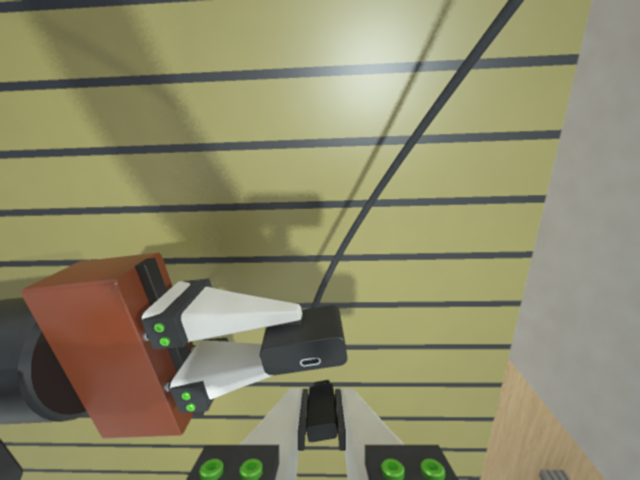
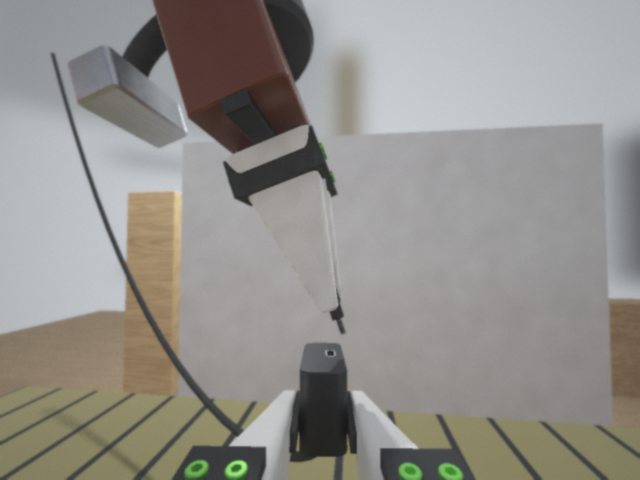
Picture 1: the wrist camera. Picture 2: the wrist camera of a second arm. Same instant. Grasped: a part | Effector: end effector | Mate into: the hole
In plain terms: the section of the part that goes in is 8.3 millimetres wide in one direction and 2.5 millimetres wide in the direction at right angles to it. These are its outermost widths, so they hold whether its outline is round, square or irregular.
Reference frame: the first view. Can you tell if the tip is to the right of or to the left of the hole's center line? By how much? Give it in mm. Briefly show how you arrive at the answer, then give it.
Tip at (321, 382), hole at (310, 361)
Gap along the axis ≈ 8.0 mm
Pushed straight in, it lands at (321, 369)
Its miss has a component of 10.4 px to the right
Scale that way ≈ 2.03 px/mm
Offset = 10.4 / 2.03 = 5.1 mm
So: Right, 5.1 mm

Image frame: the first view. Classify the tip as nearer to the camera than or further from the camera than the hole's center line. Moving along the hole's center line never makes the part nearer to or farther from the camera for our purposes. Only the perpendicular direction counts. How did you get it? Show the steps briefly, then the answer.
The first view: tip at (321, 382), hole at (310, 361)
The second view: tip at (342, 332), hole at (330, 353)
Let g be the gap along the axis, d the offset away from the first view's camera, and s the offset to the right in the first view
s ≈ 5.1 mm
In the first view it looks 9.1 mm out along the axis: 0.67 g + 0.74 d - 0.02 s = 9.1
In the second view it looks 9.0 mm out along the axis: 0.96 g - 0.03 d + 0.27 s = 9.0
Solving: g = 8.1 mm, d = 5.1 mm
So: Further

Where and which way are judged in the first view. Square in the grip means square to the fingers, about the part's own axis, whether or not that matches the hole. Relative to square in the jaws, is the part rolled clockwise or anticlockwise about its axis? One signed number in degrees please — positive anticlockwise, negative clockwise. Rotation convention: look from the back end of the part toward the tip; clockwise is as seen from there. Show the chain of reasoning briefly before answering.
Across its tip, its midline runs from (313, 384) to (330, 381)
Square in the fingers, that would run from (312, 382) to (330, 382)
So it's rolled about 10° anticlockwise
So: 10

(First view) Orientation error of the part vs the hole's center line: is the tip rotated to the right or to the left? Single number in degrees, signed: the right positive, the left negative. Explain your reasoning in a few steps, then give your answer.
Tip at (321, 382)
30 mm back along its center line: (321, 424)
If it were straight, that would be at (324, 448)
The difference has a component of 2.4 px to the left
At about 2.73 px/mm, that's 2.4 / 2.73 = 0.9 mm
Its back end leans asin(0.9 / 30) = 2° that way, so its tip points to the right
So: 2

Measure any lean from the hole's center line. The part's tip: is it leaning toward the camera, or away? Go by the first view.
away

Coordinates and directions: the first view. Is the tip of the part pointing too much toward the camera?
No

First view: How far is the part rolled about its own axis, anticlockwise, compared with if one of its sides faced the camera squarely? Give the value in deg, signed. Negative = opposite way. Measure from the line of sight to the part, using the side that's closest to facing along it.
10
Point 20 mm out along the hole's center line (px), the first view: (310, 396)
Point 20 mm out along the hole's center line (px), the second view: (330, 306)
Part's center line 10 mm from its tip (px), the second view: (335, 311)
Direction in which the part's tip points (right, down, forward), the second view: [0.32, 0.94, -0.11]
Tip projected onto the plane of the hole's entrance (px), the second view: (342, 350)
